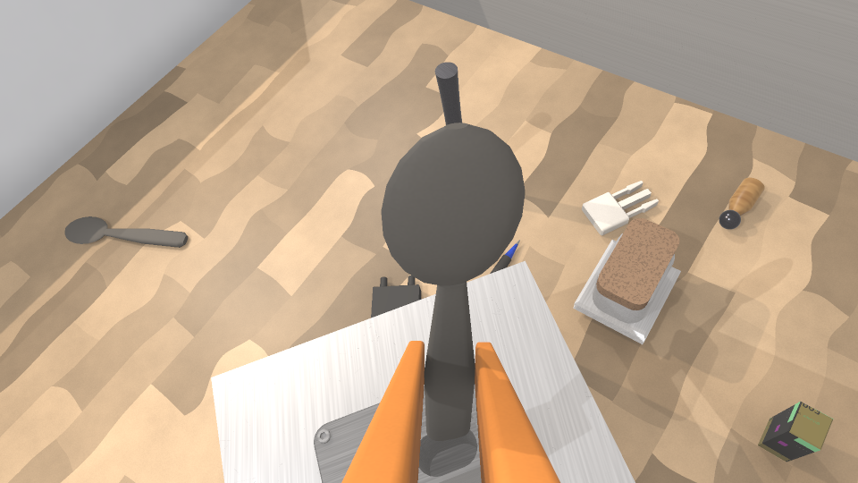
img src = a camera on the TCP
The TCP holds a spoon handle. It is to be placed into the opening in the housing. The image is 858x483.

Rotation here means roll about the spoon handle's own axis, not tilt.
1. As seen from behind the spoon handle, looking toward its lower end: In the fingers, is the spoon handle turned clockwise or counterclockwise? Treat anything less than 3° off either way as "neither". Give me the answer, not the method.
counterclockwise
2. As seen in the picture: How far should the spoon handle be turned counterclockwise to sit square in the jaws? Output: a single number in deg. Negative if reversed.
-12
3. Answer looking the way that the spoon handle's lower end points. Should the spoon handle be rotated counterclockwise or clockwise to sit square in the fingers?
clockwise
